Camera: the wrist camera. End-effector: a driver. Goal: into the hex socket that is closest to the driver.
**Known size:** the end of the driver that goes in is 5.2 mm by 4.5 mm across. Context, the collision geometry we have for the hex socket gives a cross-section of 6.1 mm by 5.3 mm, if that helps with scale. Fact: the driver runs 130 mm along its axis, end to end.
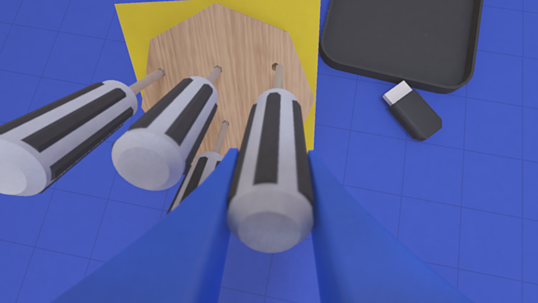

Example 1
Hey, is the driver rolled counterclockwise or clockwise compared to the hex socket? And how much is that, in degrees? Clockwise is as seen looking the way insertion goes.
Can't tell exactly from this view: somewhere between 26 degrees clockwise and 5 degrees counterclockwise. I'd look again from closer, or from another side.
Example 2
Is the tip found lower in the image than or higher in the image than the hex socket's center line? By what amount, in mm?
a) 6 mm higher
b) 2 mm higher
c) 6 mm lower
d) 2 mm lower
b
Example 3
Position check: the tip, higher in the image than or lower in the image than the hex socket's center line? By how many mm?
Higher, 2 mm
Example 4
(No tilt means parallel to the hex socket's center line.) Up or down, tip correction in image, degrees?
Down 4°
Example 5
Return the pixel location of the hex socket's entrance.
[275, 67]
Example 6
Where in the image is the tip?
[279, 67]
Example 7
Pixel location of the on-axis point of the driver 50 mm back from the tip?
[277, 96]
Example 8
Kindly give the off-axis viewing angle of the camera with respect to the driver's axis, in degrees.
15 degrees
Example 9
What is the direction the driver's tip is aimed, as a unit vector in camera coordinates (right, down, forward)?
[0.05, -0.55, 0.83]
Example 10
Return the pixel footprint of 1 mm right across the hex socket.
1.4
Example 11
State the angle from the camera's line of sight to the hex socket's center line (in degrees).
12 degrees
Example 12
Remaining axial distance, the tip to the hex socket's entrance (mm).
Unclear when looking along the axis: roughly 7 to 27 mm. A side view would help.
